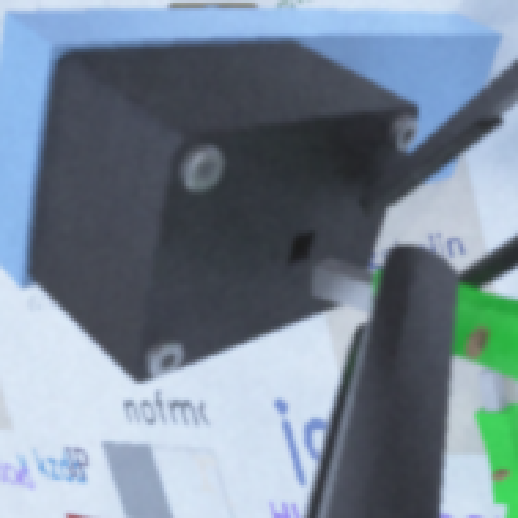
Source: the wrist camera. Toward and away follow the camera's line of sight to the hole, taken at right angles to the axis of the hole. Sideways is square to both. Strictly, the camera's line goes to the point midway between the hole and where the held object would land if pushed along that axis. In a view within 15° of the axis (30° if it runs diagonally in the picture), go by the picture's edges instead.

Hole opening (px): [302, 248]
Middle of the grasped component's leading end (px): [320, 275]
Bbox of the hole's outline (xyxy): [287, 230, 317, 265]
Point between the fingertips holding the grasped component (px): [405, 295]
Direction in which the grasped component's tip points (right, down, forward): [-0.92, -0.25, 0.29]
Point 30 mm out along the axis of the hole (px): [426, 333]
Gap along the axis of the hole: 3.8 mm
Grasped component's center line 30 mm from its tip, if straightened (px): [444, 361]
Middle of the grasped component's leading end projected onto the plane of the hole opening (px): [305, 265]

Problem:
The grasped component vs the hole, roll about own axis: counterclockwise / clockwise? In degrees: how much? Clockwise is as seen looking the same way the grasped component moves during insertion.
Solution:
Can't tell exactly from this view: probably between 22 degrees clockwise and 17 degrees counterclockwise. I'd look again from closer, or from another side.

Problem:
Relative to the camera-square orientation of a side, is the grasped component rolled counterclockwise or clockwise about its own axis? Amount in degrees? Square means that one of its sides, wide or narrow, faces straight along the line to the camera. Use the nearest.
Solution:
Can't tell exactly from this view: somewhere between 20 degrees counterclockwise and 59 degrees counterclockwise. A closer look or another angle would help.

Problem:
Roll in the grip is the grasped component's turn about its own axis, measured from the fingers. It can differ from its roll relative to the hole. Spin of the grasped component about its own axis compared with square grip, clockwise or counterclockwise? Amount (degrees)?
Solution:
Hard to tell from this view: somewhere between 13 degrees clockwise and 26 degrees counterclockwise. I'd look again from closer, or from another side.

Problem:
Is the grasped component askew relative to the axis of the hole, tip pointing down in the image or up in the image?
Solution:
Down

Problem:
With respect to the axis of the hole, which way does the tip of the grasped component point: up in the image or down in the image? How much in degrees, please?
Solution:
Down, 15 degrees

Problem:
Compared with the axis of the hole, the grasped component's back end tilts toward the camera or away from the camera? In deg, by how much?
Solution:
Away, 4 degrees

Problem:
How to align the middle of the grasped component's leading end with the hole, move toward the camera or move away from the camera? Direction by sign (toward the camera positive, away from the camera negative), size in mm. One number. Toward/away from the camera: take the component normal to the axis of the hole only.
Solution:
4.6

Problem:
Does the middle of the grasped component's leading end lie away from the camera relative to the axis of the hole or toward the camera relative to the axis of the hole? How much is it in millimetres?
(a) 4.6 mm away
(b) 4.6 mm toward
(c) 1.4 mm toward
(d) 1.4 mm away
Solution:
a

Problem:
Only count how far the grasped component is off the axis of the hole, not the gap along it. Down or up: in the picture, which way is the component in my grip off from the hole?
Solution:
down
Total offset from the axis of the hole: 5.2 mm
